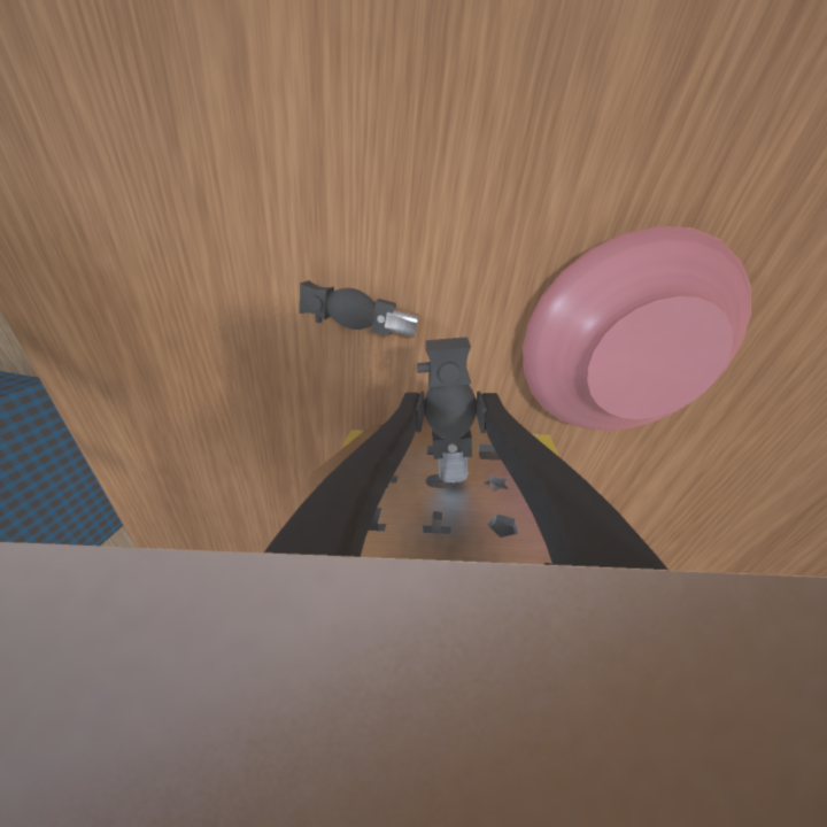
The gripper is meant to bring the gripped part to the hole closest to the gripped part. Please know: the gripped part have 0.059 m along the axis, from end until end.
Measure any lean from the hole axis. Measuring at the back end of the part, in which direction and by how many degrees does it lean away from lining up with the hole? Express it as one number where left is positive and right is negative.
+3°

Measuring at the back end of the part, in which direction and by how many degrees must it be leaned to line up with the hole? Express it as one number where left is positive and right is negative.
-3°

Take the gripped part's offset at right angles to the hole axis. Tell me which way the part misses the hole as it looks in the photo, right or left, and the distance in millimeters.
Right, 6.0 millimeters
